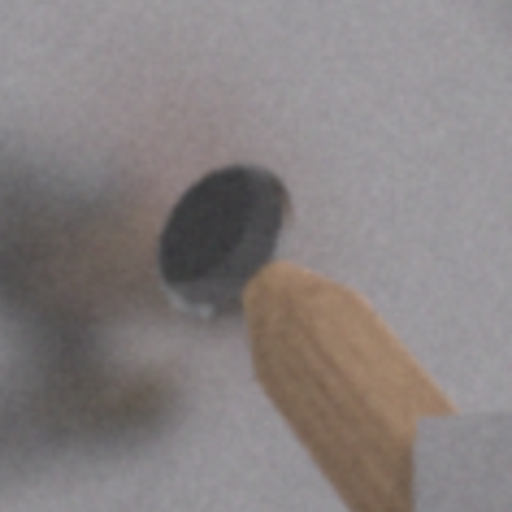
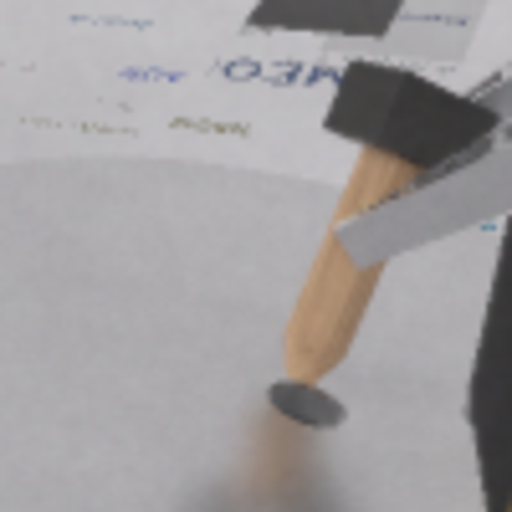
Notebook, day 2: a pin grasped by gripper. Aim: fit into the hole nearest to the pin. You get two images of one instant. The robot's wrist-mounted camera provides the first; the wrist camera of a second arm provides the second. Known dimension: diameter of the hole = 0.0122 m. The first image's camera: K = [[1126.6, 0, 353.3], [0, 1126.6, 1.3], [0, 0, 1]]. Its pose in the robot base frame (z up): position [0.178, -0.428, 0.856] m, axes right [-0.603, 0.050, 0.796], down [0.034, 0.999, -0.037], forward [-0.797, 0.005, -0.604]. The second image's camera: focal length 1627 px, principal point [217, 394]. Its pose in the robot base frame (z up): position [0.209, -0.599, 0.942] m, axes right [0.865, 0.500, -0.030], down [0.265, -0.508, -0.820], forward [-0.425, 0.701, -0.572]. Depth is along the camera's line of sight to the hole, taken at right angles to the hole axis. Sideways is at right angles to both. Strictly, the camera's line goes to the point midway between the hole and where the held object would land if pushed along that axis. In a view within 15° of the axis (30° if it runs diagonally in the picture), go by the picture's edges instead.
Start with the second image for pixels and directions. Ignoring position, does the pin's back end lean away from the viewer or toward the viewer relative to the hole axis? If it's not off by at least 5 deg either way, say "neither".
away
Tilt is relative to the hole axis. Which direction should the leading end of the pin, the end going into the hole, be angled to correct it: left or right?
right
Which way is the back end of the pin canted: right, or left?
It's canted right.
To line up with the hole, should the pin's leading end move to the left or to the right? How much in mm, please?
right, 2.5 mm
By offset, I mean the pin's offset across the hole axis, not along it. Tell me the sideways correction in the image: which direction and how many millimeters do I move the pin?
Right, 2.5 mm
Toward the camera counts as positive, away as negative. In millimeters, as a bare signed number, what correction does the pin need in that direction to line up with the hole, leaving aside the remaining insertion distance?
5.0
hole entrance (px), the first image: [227, 240]
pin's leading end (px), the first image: [267, 283]
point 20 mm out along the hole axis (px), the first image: [383, 345]
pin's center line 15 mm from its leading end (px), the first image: [371, 417]
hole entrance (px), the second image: [307, 404]
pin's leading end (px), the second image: [299, 380]
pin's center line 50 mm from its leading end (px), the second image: [422, 94]
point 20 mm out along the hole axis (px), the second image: [347, 297]
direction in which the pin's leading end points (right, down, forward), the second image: [-0.39, 0.91, 0.12]
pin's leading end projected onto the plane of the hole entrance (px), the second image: [297, 385]
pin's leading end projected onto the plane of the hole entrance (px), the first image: [260, 278]
